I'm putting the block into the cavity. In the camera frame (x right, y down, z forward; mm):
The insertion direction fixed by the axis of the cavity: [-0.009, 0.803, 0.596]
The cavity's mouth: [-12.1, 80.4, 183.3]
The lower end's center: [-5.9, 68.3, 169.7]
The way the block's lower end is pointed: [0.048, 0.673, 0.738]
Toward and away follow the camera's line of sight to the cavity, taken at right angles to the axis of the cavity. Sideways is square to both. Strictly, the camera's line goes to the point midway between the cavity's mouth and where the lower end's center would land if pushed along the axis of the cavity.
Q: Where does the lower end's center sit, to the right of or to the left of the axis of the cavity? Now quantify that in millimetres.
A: right, 5.8 mm
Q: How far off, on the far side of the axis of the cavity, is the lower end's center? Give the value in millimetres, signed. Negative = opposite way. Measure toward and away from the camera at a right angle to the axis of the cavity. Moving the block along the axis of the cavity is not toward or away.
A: -4.2
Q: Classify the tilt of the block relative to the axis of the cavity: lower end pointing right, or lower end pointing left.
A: right
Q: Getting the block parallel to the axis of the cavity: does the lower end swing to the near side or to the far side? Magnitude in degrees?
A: near side, 10.8°
